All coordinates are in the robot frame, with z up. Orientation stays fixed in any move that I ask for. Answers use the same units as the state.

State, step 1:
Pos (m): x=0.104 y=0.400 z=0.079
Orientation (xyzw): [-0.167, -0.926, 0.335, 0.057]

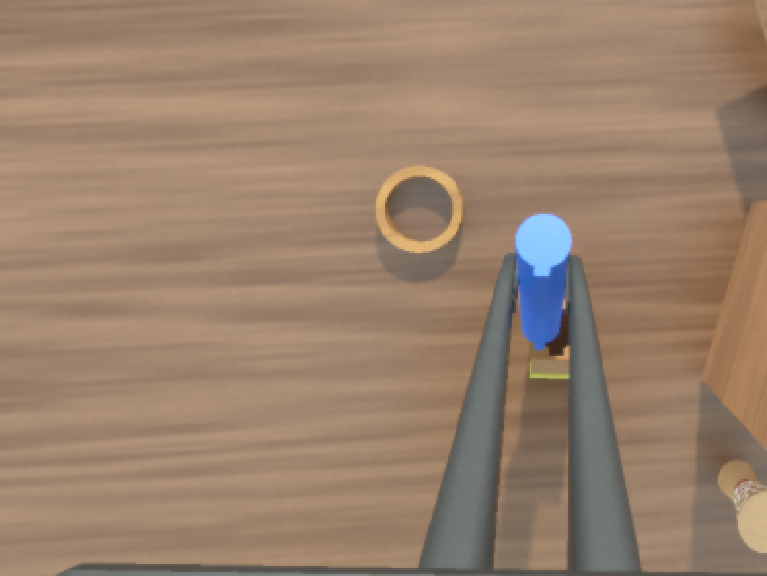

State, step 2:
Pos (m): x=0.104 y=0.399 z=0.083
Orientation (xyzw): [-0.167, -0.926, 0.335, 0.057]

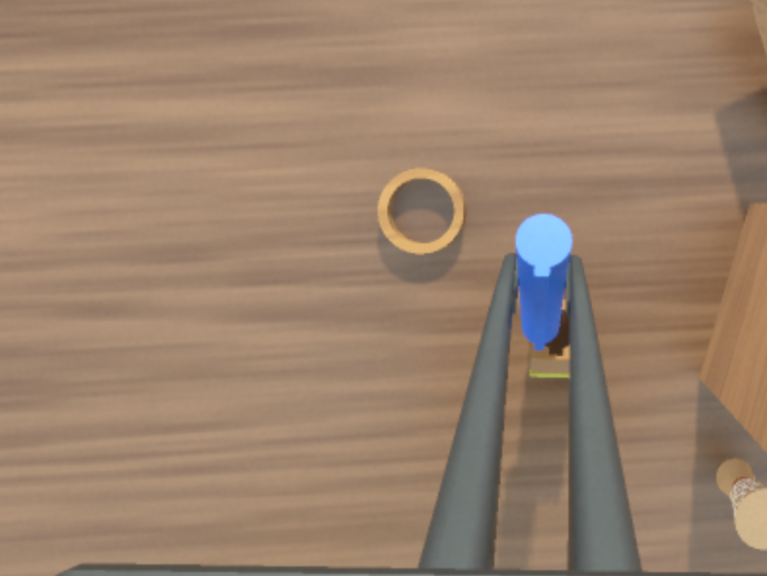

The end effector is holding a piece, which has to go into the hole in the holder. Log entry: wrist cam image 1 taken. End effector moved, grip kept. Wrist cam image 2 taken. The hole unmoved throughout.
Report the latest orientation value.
[-0.167, -0.926, 0.335, 0.057]
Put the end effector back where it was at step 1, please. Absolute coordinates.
x=0.104 y=0.400 z=0.079
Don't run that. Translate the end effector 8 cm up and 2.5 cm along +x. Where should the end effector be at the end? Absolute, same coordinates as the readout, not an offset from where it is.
x=0.129 y=0.399 z=0.163
